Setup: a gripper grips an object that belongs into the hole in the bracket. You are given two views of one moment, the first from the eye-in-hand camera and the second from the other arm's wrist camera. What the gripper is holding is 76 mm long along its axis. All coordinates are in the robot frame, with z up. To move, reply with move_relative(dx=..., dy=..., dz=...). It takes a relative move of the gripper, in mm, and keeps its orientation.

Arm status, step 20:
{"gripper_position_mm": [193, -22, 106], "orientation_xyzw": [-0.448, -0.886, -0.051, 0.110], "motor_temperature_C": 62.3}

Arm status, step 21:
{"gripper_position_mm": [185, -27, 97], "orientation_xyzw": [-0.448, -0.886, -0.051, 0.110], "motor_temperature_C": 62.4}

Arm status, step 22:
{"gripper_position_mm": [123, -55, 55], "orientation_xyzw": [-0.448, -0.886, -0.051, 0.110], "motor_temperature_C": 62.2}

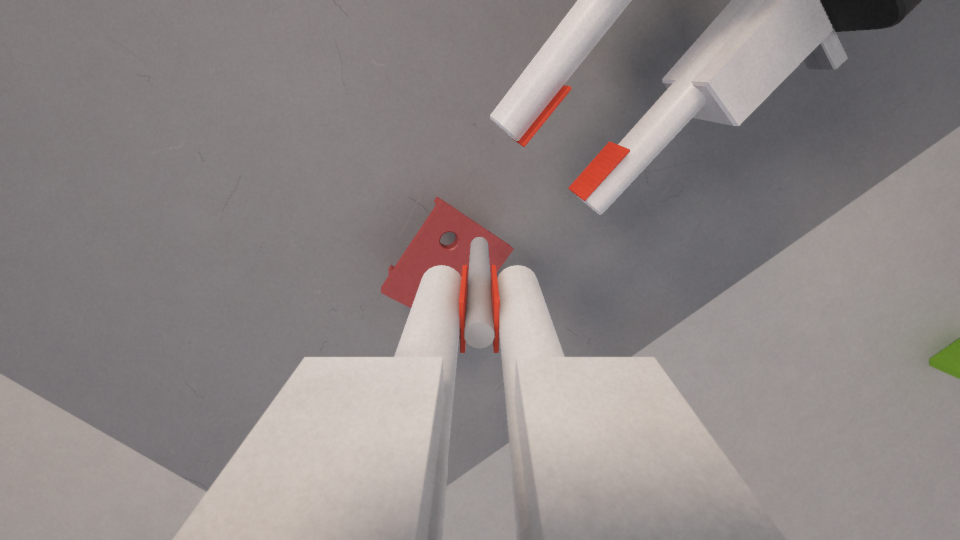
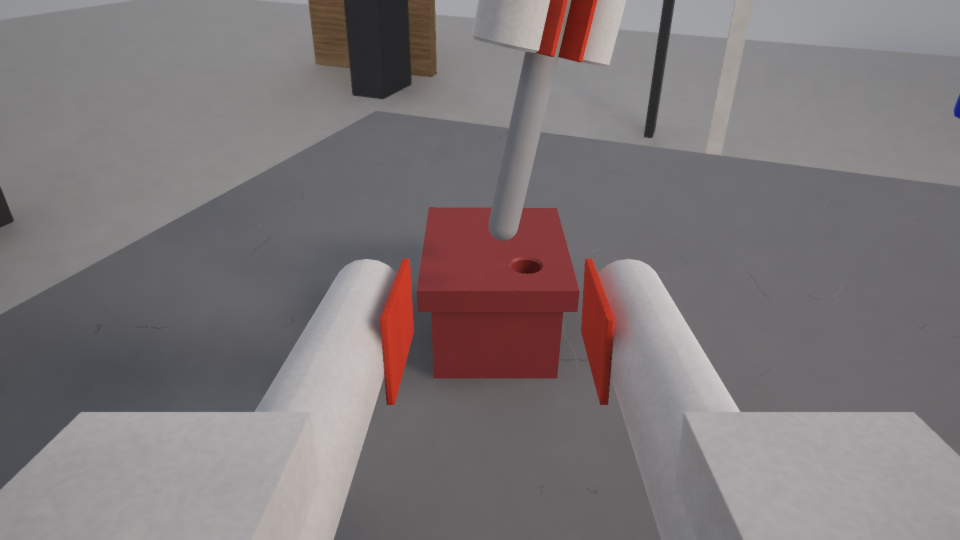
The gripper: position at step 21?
[185, -27, 97]
